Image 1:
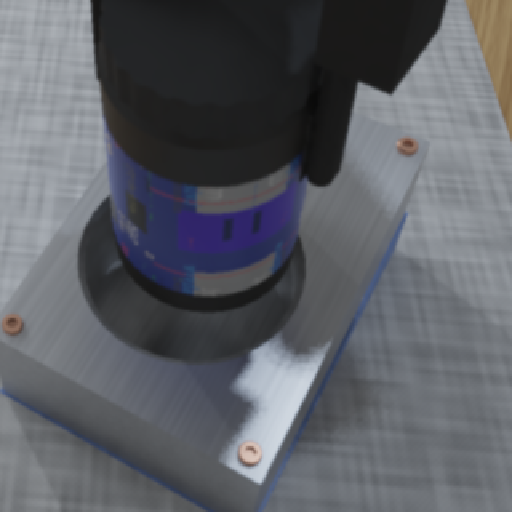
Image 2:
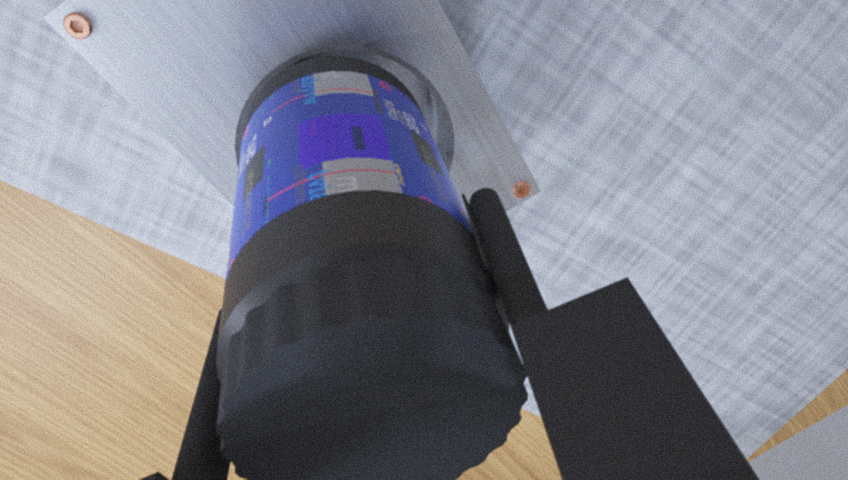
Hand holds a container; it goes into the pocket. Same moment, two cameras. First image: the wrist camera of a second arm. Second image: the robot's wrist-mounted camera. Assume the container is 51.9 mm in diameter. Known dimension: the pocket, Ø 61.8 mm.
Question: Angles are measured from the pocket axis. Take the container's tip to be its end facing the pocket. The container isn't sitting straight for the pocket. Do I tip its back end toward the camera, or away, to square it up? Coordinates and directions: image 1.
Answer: Away

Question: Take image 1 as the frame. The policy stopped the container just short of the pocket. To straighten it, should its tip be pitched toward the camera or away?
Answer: Its tip should be pitched toward the camera.

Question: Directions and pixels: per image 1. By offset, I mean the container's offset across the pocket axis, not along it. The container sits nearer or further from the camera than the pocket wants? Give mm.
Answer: Further, 6.4 mm.

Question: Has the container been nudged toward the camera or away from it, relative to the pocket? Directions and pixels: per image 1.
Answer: Away from it

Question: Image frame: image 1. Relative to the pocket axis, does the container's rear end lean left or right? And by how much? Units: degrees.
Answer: 1° left
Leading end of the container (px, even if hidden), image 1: [203, 233]
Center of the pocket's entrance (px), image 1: [190, 259]
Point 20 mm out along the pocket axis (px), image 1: [192, 222]
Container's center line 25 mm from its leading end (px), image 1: [206, 188]
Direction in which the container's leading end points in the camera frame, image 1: [0.10, 0.56, 0.82]
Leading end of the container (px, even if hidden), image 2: [336, 141]
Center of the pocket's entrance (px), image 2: [348, 154]
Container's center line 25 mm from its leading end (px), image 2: [343, 187]
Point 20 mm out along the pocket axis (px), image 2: [353, 187]
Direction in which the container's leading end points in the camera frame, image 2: [-0.19, -0.60, 0.77]
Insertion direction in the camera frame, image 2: [-0.17, -0.58, 0.80]
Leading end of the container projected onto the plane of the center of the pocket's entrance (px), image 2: [336, 135]
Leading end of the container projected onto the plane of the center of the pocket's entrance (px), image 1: [203, 241]
